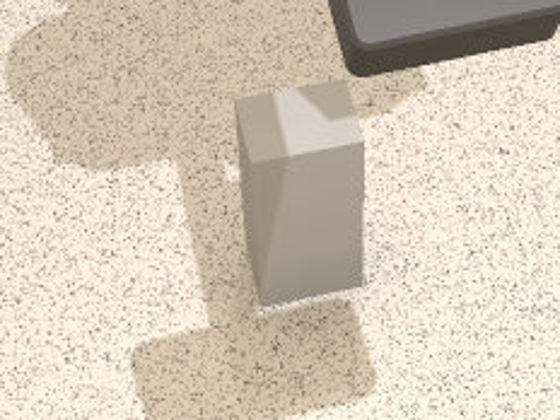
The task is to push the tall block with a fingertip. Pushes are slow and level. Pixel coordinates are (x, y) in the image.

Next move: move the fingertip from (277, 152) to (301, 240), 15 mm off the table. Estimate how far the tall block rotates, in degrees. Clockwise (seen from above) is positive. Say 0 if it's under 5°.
0
